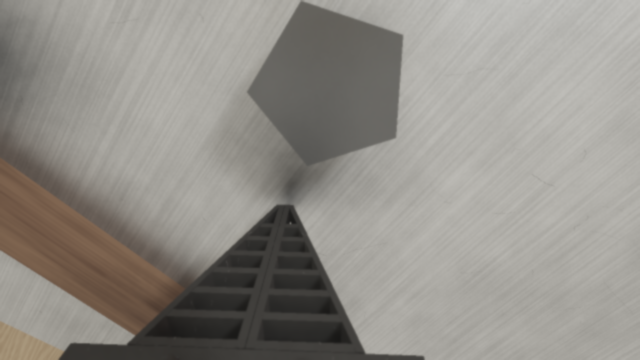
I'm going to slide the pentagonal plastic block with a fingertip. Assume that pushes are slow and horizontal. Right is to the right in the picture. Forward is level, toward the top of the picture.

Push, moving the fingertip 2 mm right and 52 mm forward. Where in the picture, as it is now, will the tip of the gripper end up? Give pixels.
(284, 99)

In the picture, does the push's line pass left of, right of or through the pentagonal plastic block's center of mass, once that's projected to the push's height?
Left of it

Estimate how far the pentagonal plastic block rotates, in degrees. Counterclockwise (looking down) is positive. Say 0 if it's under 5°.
-14
